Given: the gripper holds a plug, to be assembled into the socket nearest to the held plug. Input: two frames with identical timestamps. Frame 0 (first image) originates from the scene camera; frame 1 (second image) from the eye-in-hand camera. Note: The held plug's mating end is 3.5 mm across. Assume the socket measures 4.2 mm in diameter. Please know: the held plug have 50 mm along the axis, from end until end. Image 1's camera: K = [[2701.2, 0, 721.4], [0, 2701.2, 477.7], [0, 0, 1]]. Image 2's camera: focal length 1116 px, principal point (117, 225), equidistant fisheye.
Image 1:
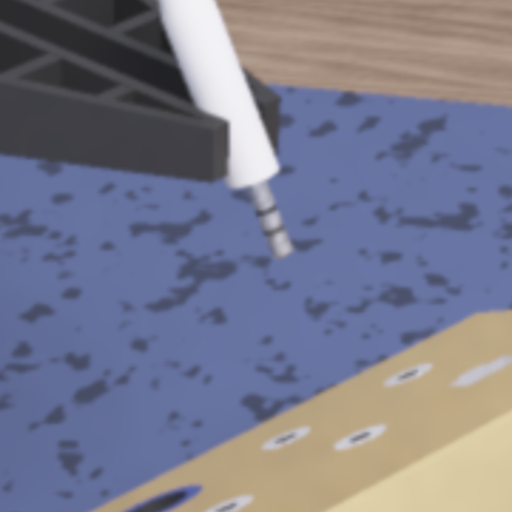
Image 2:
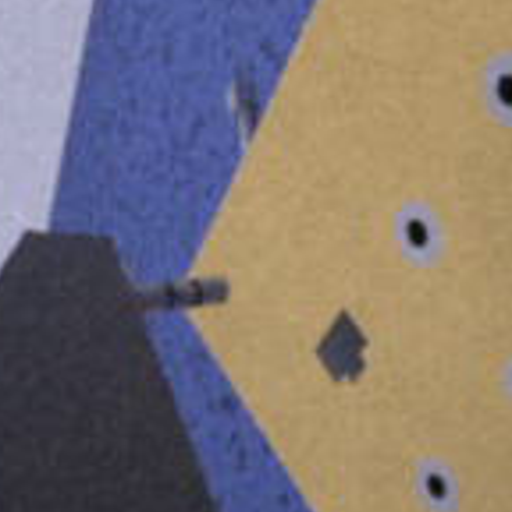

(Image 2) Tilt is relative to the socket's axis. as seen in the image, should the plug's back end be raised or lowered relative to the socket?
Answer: it should be lowered.

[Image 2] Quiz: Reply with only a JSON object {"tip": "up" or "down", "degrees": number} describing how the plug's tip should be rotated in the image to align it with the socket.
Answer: {"tip": "up", "degrees": 8}
